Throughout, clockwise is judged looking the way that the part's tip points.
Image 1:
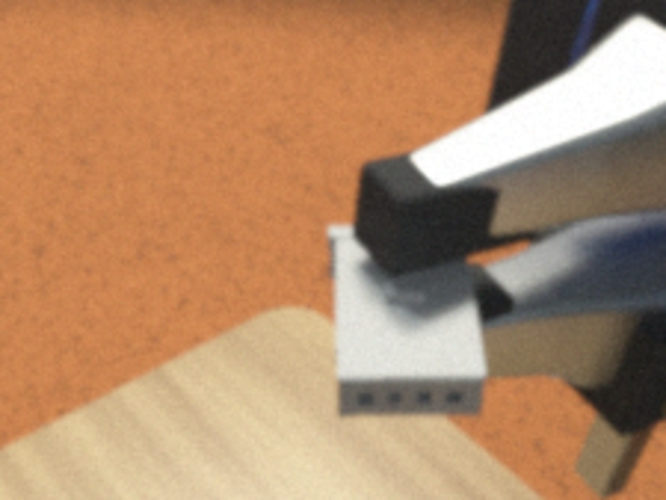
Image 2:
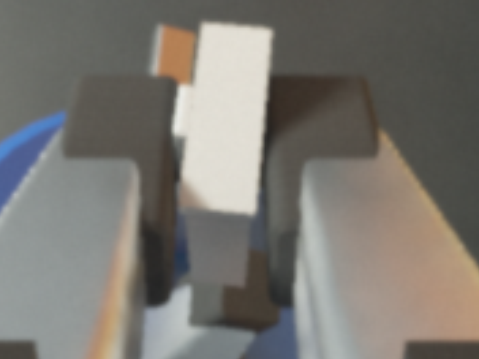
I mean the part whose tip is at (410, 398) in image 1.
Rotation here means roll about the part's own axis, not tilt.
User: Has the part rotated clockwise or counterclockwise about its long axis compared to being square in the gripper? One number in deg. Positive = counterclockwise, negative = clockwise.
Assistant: -6
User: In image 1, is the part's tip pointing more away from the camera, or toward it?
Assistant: toward
